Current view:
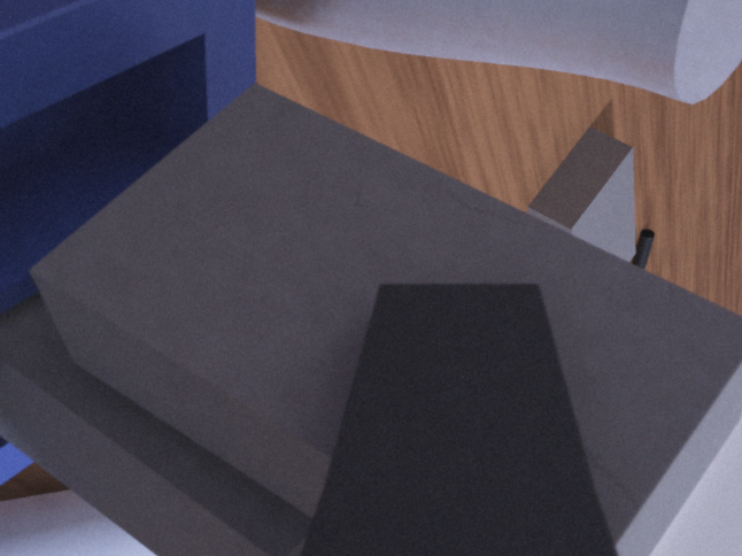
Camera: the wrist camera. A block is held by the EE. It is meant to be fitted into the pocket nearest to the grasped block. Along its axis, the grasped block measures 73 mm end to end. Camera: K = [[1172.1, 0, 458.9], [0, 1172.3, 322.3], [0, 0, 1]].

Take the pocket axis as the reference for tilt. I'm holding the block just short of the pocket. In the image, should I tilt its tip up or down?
Up
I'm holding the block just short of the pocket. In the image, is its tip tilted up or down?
Down
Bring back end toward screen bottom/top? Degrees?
Toward screen bottom, 1.9°
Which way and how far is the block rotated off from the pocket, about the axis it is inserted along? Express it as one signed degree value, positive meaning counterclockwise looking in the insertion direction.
+12.2°
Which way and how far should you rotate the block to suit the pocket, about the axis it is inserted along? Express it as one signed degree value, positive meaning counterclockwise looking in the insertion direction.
-12.2°
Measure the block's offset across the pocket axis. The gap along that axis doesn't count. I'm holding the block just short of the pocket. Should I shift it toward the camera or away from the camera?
I should shift it toward the camera.
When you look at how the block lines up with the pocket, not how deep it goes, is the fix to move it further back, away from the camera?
No
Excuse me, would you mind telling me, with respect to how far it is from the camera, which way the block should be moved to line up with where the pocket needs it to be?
Nearer the camera
